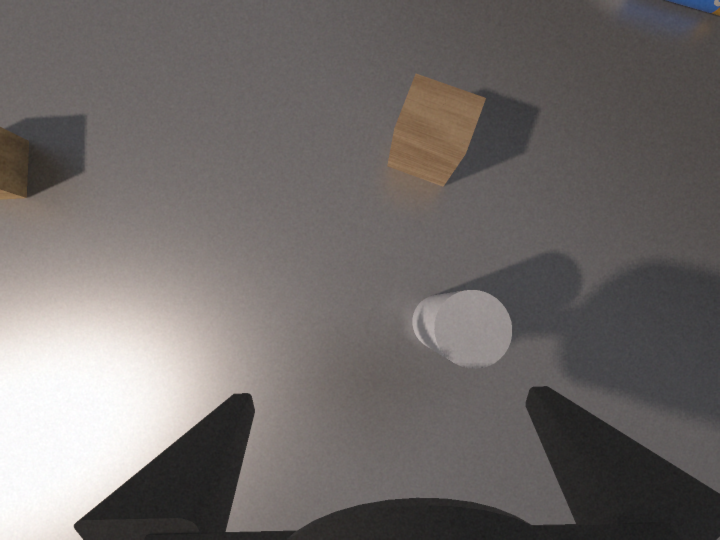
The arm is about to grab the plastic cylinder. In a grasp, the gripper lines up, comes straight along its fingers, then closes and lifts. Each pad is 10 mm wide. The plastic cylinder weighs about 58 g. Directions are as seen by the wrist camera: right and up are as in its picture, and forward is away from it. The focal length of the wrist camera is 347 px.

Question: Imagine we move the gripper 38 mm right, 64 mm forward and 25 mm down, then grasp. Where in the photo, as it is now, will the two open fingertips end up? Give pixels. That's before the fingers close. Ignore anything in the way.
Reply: [357, 403] and [540, 399]

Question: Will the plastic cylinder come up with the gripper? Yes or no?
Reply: No
